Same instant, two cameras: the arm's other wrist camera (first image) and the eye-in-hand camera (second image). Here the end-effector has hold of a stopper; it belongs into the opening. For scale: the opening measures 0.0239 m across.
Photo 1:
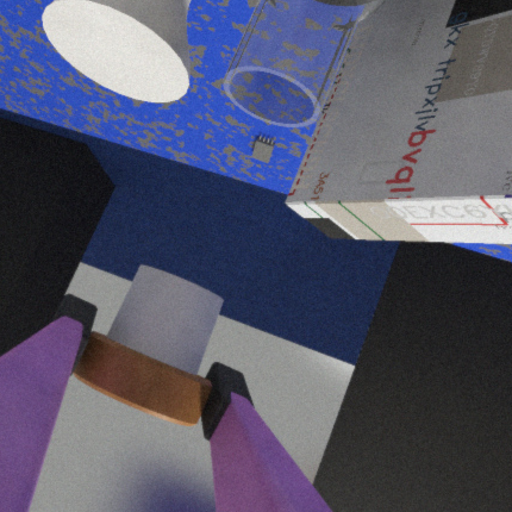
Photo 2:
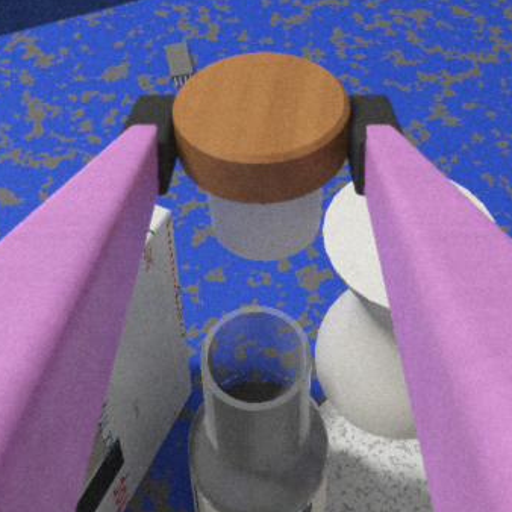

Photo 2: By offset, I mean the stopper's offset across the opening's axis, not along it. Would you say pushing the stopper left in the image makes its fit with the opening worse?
No
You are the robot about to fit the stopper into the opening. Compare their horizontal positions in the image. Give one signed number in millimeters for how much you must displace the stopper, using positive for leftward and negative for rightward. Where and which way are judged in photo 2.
+2.8 mm
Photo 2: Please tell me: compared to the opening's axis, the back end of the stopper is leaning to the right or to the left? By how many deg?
1° left
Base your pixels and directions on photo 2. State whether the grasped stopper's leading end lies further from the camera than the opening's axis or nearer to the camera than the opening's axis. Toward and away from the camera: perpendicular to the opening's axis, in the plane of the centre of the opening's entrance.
nearer
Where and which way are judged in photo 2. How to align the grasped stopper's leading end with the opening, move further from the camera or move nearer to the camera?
further
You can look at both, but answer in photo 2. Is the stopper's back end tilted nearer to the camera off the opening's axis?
no
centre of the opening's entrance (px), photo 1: (270, 98)
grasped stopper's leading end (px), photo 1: (181, 283)
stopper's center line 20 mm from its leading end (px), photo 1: (149, 360)
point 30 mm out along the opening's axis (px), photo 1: (228, 197)
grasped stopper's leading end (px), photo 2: (266, 218)
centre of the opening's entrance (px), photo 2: (256, 355)
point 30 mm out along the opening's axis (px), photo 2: (253, 281)
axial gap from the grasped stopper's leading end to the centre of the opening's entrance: 56.2 mm
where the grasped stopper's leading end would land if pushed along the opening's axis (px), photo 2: (267, 369)
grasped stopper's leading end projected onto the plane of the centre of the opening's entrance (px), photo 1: (265, 87)
